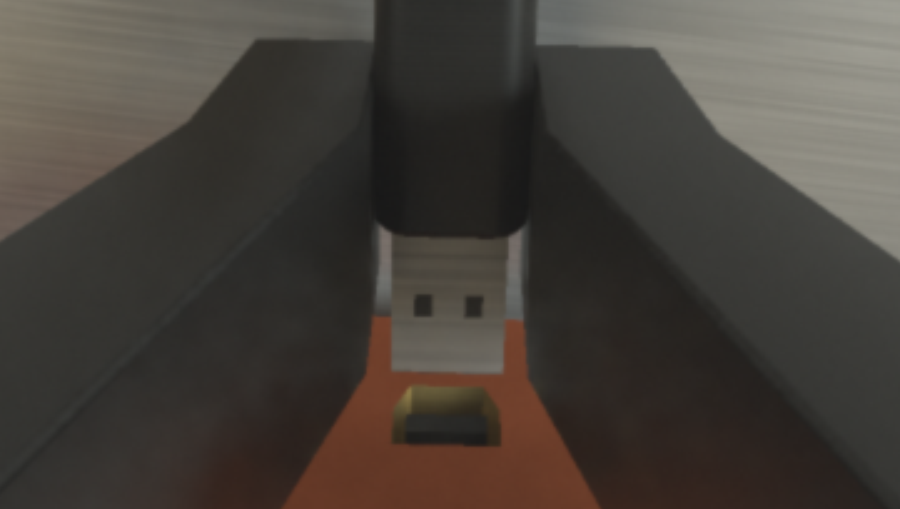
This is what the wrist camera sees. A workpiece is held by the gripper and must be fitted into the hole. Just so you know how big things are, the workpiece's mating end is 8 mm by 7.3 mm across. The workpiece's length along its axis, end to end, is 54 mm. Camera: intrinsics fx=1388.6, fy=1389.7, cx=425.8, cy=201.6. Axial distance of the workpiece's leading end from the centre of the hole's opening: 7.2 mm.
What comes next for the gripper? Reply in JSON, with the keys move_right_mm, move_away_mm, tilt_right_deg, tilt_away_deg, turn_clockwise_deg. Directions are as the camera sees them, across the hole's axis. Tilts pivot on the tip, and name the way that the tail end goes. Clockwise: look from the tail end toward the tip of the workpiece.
{"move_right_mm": 0.0, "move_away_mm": 1.5, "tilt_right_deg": 0, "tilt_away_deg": -2, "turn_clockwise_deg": 0}
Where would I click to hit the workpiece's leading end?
[447, 348]
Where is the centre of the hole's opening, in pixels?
[446, 415]
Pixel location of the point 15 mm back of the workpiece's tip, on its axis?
[452, 163]
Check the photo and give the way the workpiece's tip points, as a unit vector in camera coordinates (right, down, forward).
[-0.02, 0.90, 0.43]
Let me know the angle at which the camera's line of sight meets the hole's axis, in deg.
54
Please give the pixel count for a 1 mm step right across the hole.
12.9
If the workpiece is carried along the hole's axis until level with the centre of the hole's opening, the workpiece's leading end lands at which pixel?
[446, 427]
